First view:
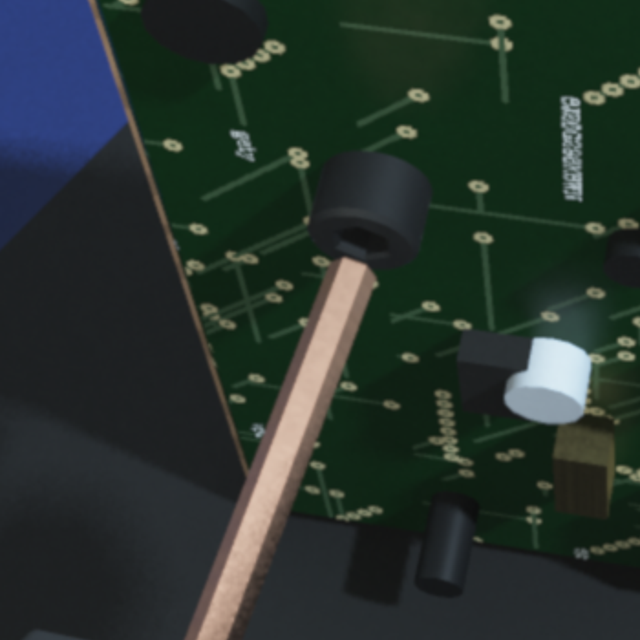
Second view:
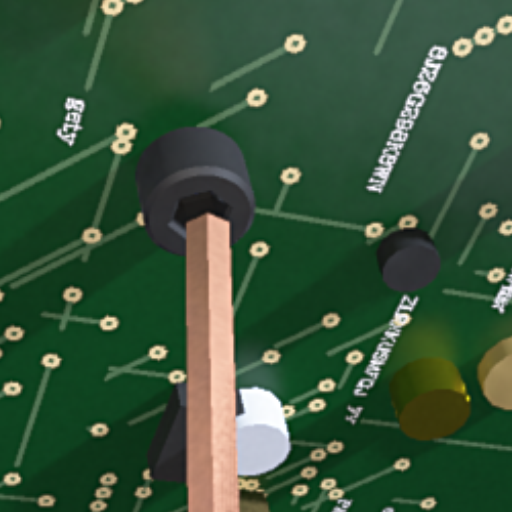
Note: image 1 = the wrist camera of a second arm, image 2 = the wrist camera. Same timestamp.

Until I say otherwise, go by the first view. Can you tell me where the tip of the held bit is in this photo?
[354, 267]

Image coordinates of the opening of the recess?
[361, 243]

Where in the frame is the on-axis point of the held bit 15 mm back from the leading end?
[275, 475]

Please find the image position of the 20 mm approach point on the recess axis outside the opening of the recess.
[291, 523]

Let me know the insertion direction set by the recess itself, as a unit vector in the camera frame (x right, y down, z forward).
[0.19, -0.79, 0.58]

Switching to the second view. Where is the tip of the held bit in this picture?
[207, 230]

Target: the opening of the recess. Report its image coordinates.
[200, 216]

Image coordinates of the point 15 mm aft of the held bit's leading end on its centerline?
[211, 392]

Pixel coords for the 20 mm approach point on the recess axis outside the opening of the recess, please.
[248, 428]

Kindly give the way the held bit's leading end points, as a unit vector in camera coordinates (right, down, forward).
[-0.02, -0.74, 0.68]

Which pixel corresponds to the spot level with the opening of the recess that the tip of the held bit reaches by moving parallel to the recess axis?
[203, 210]

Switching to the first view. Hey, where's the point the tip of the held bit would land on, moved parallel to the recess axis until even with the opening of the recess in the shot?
[361, 239]

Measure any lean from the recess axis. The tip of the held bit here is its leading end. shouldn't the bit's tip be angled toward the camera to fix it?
no

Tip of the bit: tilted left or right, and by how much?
Right by 6°

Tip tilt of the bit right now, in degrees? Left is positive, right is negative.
-6°

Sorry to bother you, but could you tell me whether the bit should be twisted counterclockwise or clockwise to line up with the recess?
Clockwise
